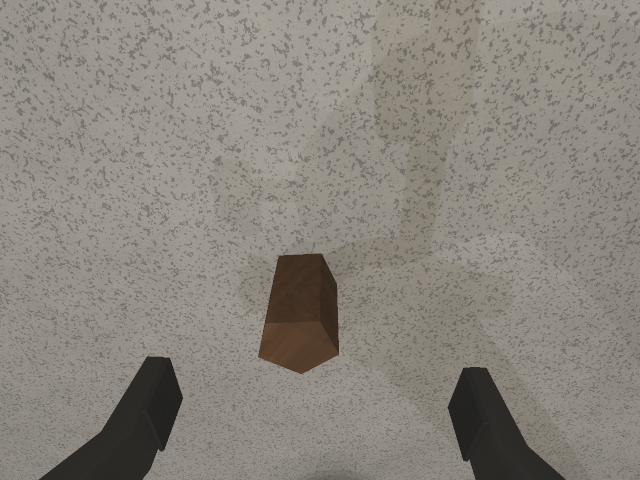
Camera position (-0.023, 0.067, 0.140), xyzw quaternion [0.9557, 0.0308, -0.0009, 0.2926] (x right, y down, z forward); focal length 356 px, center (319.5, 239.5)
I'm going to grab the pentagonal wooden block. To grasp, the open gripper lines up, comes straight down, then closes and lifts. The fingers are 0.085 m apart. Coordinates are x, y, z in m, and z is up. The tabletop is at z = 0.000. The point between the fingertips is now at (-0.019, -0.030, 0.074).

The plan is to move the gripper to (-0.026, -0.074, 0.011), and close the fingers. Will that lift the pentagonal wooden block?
No.
